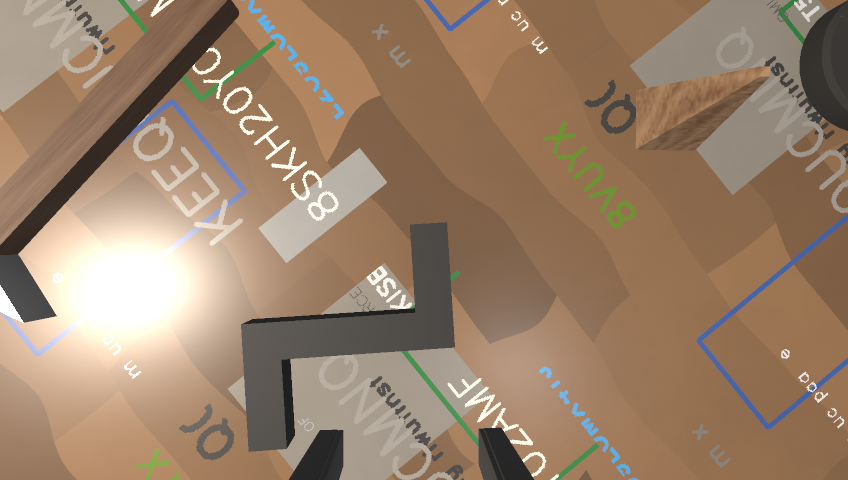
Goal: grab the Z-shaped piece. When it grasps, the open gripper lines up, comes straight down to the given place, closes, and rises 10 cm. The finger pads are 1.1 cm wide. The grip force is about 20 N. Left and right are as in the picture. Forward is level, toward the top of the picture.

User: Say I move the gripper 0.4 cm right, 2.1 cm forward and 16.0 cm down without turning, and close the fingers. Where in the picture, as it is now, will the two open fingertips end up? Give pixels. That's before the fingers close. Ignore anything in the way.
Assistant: (386, 305) and (448, 305)

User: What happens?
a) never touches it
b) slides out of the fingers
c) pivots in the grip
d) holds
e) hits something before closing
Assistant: e

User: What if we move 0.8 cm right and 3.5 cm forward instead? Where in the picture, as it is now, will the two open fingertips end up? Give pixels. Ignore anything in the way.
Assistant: (370, 328) and (504, 327)

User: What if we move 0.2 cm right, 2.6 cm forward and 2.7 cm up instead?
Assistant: (334, 386) and (501, 384)
